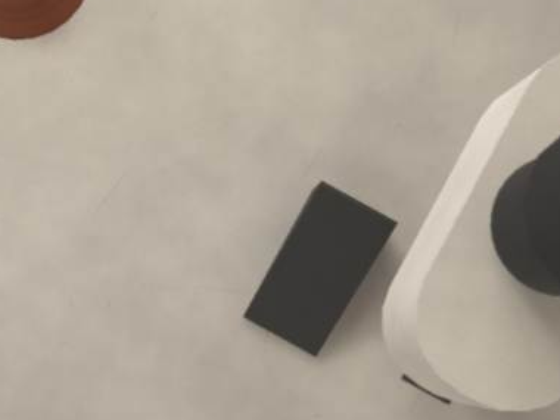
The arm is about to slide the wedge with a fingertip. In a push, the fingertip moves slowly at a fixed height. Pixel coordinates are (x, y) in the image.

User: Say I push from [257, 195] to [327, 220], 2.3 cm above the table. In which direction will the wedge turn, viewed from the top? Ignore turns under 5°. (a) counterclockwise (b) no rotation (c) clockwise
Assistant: c
